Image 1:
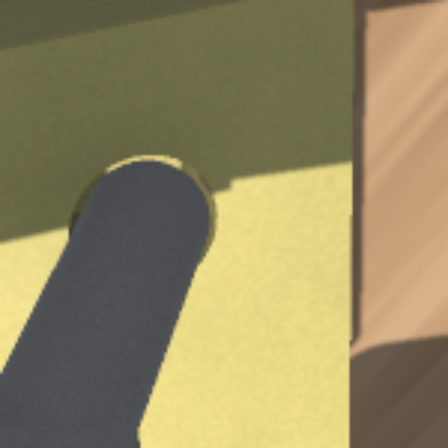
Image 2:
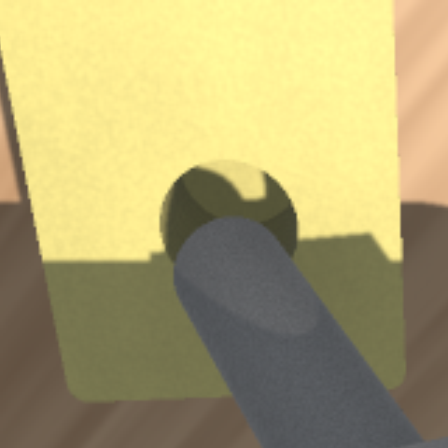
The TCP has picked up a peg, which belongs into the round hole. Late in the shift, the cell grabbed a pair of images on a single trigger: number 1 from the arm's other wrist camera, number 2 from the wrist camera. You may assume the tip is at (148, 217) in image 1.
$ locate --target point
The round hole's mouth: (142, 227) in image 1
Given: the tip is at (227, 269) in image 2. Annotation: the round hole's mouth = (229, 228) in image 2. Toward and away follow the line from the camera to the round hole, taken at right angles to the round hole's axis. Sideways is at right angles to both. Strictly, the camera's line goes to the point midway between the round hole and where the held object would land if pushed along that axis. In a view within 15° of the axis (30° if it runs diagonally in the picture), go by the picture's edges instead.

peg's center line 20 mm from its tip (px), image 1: (112, 301)
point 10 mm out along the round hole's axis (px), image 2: (222, 263)
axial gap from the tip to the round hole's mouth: 4.6 mm
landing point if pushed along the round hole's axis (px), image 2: (230, 254)
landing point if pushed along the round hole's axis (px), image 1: (142, 200)
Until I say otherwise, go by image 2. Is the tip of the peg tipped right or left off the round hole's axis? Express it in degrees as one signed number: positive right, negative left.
-19
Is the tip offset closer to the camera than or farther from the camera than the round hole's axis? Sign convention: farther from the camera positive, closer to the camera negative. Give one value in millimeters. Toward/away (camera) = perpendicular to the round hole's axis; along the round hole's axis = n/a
3.1
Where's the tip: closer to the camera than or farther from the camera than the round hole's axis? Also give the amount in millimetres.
3.1 mm farther
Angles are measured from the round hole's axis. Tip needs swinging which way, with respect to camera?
Toward the camera.
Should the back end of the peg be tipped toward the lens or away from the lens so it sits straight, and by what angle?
Away from the lens, 5°
